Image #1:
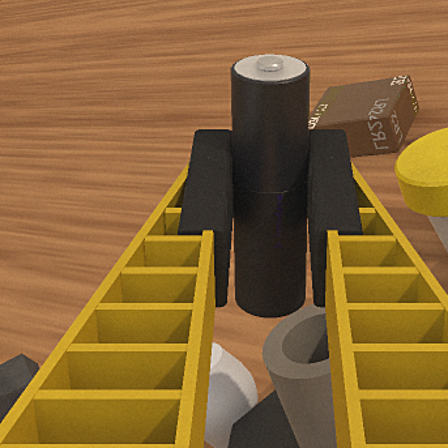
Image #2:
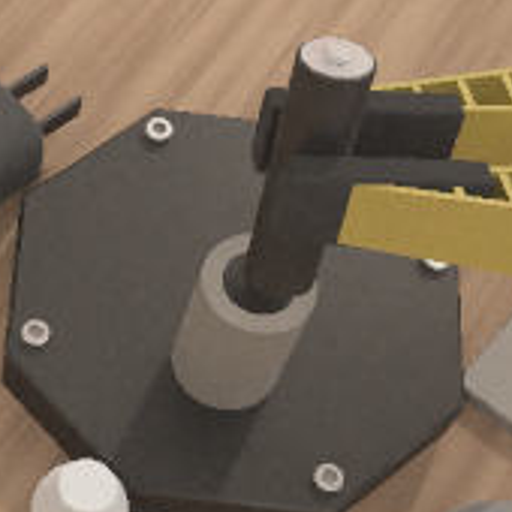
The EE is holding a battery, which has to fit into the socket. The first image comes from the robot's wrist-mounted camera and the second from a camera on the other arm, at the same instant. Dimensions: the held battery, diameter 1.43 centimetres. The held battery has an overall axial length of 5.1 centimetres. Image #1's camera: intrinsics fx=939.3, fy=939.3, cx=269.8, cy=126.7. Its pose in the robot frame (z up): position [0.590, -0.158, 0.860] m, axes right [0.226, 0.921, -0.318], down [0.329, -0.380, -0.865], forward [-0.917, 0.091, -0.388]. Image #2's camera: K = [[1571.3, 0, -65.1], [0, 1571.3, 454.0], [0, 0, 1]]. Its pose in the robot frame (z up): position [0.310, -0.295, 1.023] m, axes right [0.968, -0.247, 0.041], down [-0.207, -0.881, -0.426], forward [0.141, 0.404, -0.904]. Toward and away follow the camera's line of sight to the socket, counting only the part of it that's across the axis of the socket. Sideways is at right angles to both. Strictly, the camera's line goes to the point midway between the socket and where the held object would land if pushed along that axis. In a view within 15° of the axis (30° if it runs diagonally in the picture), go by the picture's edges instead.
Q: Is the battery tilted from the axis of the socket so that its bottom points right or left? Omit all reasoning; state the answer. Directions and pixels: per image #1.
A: Left
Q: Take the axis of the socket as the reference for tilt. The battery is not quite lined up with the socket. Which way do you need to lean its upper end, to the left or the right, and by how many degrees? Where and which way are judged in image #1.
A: To the left, 18°
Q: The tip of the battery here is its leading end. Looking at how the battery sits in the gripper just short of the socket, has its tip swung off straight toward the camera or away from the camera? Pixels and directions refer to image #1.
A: Its tip has swung 5° away from the camera.
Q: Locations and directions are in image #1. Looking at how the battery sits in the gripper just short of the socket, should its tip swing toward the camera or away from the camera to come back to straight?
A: Its tip should swing 5° toward the camera.
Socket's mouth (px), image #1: (317, 337)
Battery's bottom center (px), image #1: (270, 298)
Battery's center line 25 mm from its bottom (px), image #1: (270, 189)
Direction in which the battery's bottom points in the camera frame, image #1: [0.00, 0.91, 0.42]
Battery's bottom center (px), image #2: (278, 276)
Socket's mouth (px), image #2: (259, 282)
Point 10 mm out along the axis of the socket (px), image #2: (270, 256)
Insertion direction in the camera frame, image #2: [-0.04, 0.43, 0.90]
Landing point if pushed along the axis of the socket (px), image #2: (263, 308)
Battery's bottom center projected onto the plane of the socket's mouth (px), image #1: (289, 346)
